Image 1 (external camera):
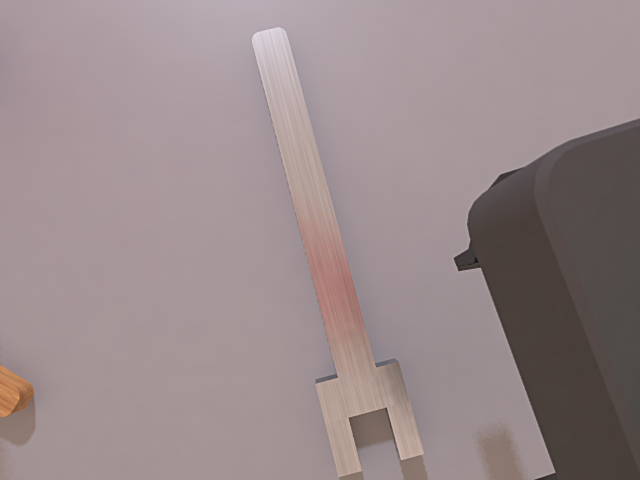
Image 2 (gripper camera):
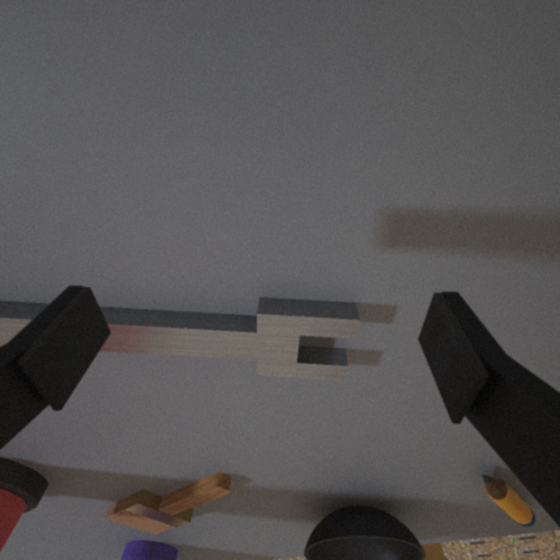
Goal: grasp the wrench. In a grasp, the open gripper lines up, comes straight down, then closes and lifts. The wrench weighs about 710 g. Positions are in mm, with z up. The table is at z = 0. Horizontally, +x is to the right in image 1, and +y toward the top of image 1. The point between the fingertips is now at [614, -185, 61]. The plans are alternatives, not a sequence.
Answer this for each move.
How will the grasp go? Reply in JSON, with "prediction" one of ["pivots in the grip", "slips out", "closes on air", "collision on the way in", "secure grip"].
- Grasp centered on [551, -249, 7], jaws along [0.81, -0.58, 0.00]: {"prediction": "slips out"}
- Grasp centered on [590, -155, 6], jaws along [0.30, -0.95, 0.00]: {"prediction": "closes on air"}
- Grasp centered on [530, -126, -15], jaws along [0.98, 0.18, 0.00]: {"prediction": "collision on the way in"}
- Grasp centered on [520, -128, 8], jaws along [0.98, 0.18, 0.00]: {"prediction": "secure grip"}
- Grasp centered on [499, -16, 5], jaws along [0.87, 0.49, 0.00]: {"prediction": "pivots in the grip"}
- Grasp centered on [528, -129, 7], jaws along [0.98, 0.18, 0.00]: {"prediction": "secure grip"}
